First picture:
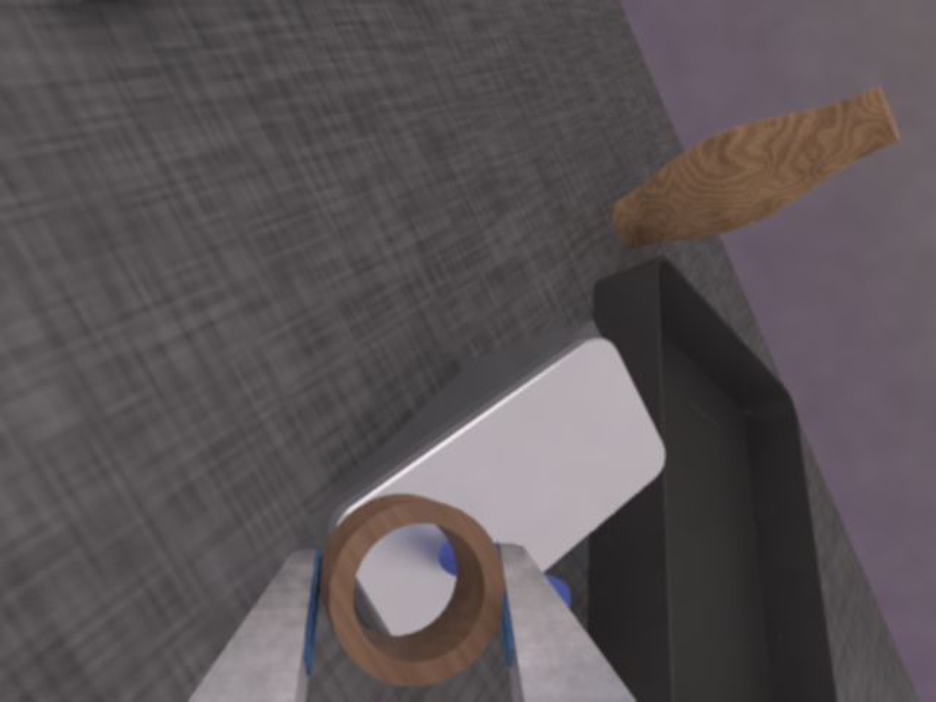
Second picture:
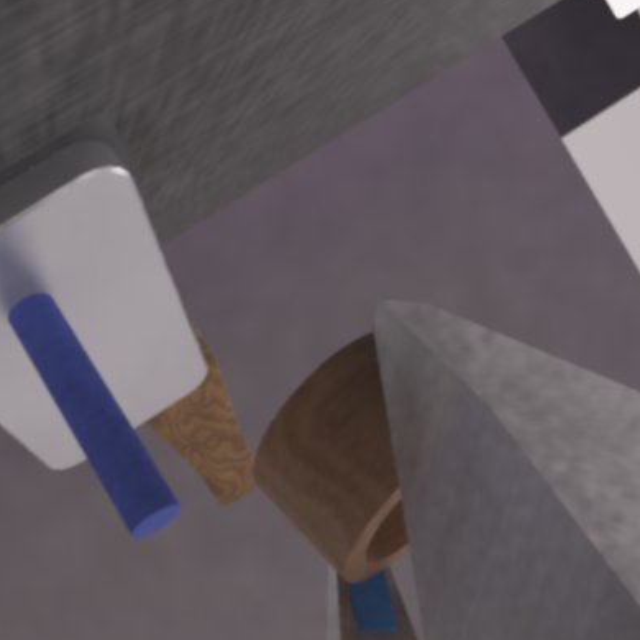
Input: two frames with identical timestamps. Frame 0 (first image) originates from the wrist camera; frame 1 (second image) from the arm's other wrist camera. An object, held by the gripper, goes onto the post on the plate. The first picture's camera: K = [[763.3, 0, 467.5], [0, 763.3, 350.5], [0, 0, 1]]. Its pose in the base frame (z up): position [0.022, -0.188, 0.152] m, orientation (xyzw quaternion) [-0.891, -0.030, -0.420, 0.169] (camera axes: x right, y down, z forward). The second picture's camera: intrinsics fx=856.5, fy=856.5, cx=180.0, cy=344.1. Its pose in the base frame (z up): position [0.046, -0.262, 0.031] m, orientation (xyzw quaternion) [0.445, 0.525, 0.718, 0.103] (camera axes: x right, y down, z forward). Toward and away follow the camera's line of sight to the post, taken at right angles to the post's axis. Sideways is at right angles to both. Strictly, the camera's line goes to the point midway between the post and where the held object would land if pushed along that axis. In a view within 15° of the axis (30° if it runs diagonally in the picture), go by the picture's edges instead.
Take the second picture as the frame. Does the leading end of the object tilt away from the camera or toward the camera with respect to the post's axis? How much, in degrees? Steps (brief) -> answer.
If it were straight, the object would be seen about 74° from end-on
It's seen about 69° from end-on
Its rear end leans 74 - 69 = 5° toward the camera, so its leading end points away from the camera
=> 5° away

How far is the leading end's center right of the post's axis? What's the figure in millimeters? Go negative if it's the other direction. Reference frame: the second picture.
29.5

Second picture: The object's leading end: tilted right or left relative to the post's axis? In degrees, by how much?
9° left

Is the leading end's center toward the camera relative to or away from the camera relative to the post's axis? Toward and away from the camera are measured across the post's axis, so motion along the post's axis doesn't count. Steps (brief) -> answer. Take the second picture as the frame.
The second picture: leading end at (333, 411), post at (156, 521)
The first picture: leading end at (399, 573), post at (551, 601)
Let g be the gap along the axis, d the offset away from the second picture's camera, and s the offset to the right in the second picture
s ≈ 29.5 mm
In the second picture it looks -0.1 mm out along the axis: 0.96 g + 0.29 d - 0.03 s = -0.1
In the first picture it looks 6.6 mm across the axis (down is positive): -0.88 d - 0.48 s = 6.6
Solving: g = 7.9 mm, d = -23.6 mm
=> toward
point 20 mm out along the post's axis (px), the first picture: (612, 629)
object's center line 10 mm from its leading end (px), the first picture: (411, 584)
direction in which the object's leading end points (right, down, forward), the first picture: [-0.28, 0.11, 0.95]
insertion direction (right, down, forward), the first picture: [-0.45, 0.04, 0.89]
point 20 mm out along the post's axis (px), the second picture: (224, 635)
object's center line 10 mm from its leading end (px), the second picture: (389, 464)
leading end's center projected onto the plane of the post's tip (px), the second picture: (298, 364)
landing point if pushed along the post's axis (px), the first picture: (383, 564)
